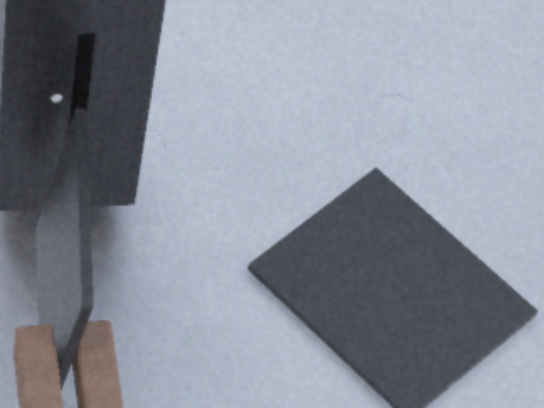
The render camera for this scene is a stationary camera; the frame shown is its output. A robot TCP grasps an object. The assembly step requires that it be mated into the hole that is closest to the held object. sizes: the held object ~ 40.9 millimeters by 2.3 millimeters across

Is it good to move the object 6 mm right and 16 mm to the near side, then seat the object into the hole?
No. Tilt the object's tail end 4° right and 6° to the far side, pivoting on its leading end. Turn it 9° counterclockwise, as seen from its tail end. Then make that move, and slide it straight in.
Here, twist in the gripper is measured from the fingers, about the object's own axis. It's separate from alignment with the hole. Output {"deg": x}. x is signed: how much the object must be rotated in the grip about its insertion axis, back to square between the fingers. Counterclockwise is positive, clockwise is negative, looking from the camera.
{"deg": 9}
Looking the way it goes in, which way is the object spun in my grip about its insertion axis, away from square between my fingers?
Clockwise
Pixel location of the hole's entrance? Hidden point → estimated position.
(80, 96)
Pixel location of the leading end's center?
(60, 170)
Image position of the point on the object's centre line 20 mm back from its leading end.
(62, 246)
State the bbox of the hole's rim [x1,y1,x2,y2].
[66, 34, 96, 153]
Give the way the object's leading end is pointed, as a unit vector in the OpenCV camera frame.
[0.02, -0.77, 0.64]
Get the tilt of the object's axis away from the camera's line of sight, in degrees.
51
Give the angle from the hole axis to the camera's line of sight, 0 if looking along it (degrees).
55
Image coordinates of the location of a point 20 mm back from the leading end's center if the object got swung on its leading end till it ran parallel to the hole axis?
(69, 251)
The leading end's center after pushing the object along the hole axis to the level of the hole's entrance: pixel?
(57, 141)
